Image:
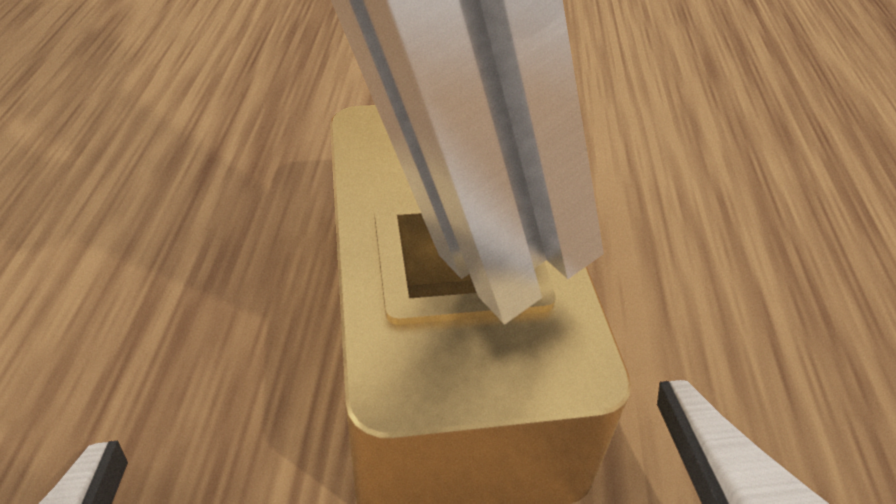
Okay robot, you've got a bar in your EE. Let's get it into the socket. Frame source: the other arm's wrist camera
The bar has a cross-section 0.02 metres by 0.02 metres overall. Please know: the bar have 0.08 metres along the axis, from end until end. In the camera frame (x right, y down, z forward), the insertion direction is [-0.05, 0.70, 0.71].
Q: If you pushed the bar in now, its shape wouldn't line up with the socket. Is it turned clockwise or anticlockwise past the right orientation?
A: It's turned anticlockwise past it.
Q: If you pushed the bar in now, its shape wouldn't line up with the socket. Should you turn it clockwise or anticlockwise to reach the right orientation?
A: Turn it clockwise.
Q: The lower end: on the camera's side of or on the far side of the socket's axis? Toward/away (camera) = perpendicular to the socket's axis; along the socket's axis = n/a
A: Camera's side
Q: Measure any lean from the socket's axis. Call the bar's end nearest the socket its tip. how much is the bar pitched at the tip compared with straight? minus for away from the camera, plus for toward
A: -5°
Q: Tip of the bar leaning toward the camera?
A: No
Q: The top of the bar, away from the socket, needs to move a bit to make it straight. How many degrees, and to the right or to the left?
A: 17° to the right
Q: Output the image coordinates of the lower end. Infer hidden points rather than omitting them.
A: (518, 254)
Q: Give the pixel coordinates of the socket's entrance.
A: (460, 250)
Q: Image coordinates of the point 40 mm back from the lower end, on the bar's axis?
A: (457, 52)
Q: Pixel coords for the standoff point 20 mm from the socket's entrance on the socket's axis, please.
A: (467, 161)
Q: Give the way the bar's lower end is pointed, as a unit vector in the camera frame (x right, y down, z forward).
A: [0.26, 0.64, 0.72]
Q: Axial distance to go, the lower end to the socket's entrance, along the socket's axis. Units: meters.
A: 0.0051 m
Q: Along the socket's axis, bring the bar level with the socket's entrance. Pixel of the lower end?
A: (514, 275)
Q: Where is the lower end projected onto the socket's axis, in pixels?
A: (462, 229)
